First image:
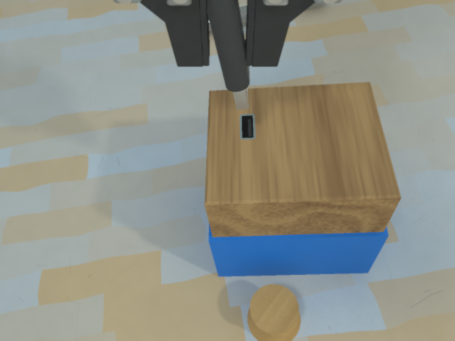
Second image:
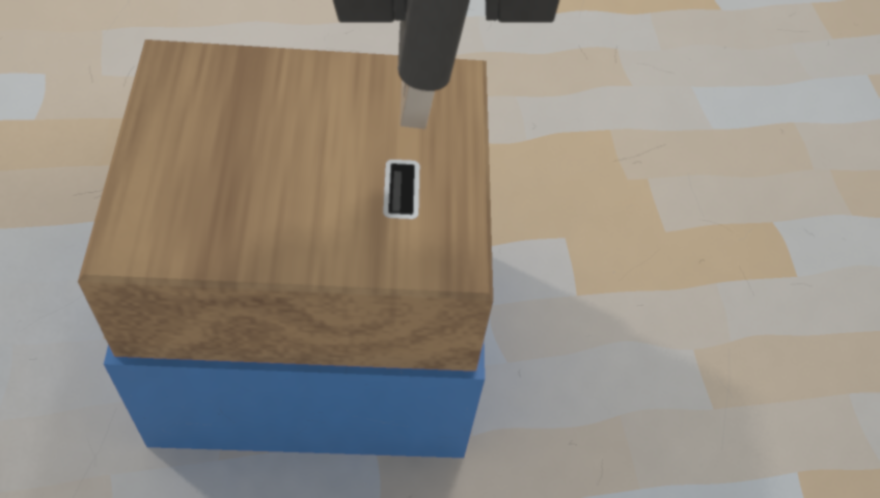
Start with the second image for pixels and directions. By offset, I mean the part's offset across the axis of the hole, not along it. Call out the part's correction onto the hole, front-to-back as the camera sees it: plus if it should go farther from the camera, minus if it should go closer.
-3 mm

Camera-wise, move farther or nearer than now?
Nearer

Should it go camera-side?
Yes.

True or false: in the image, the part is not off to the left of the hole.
True

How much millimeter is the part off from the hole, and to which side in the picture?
1 mm to the right

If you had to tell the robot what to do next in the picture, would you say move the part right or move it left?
I'd say move it left.

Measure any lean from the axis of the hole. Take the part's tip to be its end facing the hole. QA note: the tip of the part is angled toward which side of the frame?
Left

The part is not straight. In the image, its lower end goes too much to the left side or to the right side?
left
